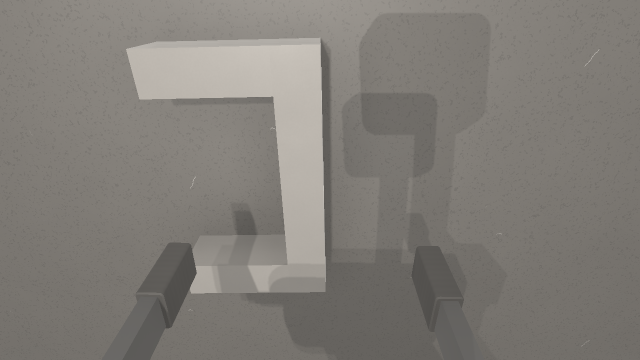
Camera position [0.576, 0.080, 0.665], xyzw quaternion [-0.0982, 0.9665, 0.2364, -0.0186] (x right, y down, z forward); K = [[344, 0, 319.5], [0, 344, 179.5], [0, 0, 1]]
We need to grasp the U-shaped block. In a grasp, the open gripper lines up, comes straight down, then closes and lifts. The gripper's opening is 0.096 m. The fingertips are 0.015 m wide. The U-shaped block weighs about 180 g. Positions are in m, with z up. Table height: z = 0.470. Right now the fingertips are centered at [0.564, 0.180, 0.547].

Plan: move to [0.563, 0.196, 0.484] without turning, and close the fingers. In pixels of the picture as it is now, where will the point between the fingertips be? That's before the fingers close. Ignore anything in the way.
[305, 212]

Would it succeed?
Yes

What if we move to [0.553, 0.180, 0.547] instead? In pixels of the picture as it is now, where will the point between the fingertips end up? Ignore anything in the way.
[328, 264]
